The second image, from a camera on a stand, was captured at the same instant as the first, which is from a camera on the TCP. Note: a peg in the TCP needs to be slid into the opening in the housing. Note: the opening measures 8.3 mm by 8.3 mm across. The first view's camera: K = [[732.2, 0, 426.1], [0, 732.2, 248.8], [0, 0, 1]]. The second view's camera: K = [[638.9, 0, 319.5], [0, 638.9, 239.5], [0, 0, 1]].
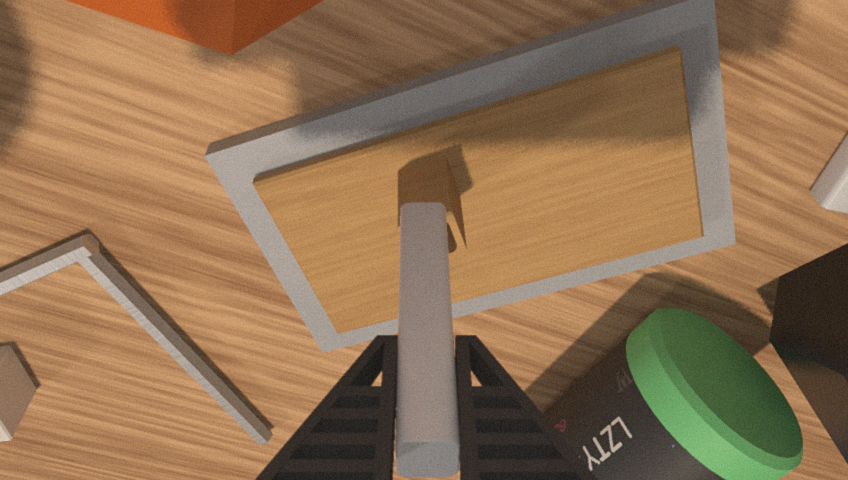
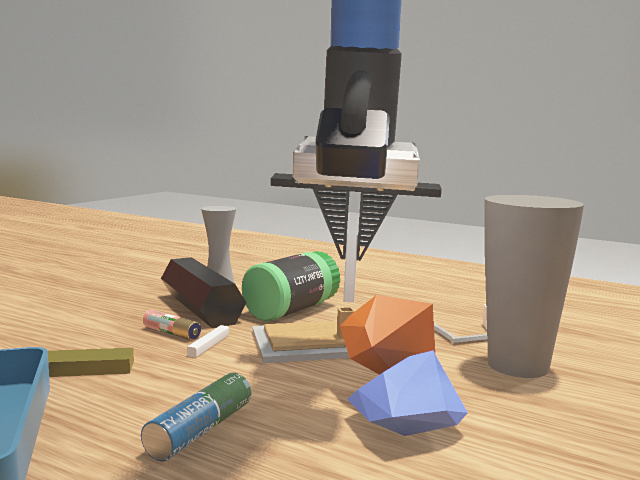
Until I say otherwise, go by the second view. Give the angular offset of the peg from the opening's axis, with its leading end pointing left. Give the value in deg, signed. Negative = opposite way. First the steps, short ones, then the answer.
Leading end at [348, 300]
30 mm back along its center line: [351, 259]
If it were straight, that would be at [350, 260]
The difference has a component of 0.8 px right
At about 1.42 px/mm, that's 0.8 / 1.42 = 0.6 mm
Its tail end leans asin(0.6 / 30) = 1° that way, so its leading end points left
=> +1
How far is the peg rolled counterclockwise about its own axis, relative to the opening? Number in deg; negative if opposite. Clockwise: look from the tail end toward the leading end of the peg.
-18
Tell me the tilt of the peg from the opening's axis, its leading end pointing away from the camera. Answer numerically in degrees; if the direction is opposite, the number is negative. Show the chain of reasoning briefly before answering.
If it were straight, the peg would be seen about 73° from end-on
It's seen about 75° from end-on
Its tail end leans 75 - 73 = 2° away from the camera, so its leading end points toward the camera
=> -2
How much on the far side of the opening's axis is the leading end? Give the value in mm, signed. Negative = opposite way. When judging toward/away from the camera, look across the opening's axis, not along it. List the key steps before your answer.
The second view: leading end at [348, 300], opening at [346, 309]
The first view: leading end at [423, 220], opening at [433, 240]
Let g be the gap along the axis, d the offset away from the second view's camera, and s the offset to the right in the second view
s ≈ 1.6 mm
In the second view it looks 6.0 mm out along the axis: 0.95 g + 0.3 d = 6.0
In the first view it looks -3.7 mm out along the axis: 0.6 g + 0.8 d - 0.01 s = -3.7
Solving: g = 10.2 mm, d = -12.2 mm
=> -12.2
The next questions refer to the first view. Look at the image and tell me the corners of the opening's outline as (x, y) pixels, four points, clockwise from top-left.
[405, 230], [446, 218], [459, 250], [419, 261]
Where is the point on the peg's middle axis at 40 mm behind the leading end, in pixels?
[426, 403]
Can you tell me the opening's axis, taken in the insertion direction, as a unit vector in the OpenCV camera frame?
[-0.03, -0.61, 0.79]
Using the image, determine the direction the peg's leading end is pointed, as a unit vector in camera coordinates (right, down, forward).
[-0.02, -0.64, 0.77]
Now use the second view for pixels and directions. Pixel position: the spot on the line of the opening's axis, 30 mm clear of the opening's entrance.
[347, 269]
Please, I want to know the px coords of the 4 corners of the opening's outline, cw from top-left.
[339, 307], [350, 307], [353, 310], [342, 311]
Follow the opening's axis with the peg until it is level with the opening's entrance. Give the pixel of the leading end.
[348, 314]
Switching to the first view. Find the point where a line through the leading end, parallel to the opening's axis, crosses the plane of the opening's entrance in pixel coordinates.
[421, 188]
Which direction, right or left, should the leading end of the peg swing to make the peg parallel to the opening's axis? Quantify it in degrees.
Left, 1°
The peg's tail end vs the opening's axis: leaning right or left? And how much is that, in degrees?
Left, 1°
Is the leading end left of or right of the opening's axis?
Left
